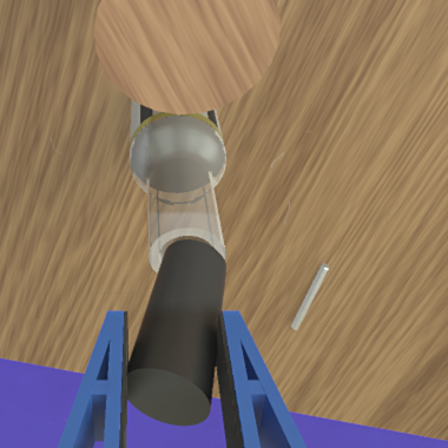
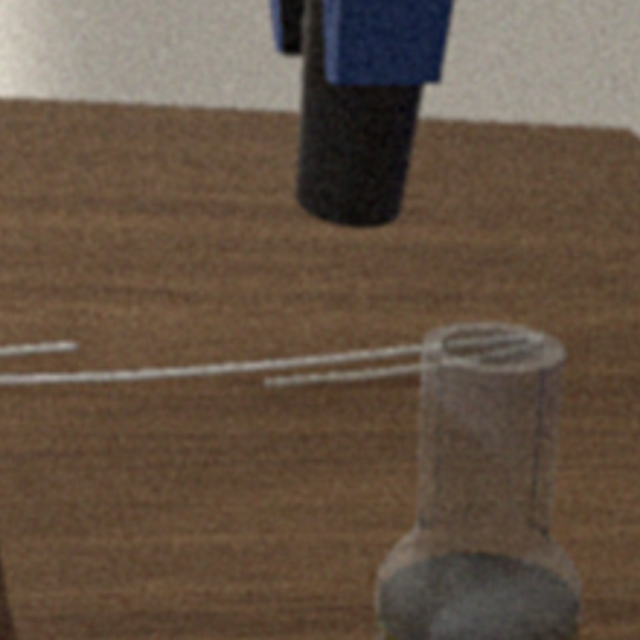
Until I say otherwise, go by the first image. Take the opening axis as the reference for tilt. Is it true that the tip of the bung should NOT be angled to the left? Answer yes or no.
no

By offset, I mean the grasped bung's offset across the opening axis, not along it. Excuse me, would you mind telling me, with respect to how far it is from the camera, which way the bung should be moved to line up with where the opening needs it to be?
Farther from the camera

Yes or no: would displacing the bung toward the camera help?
No
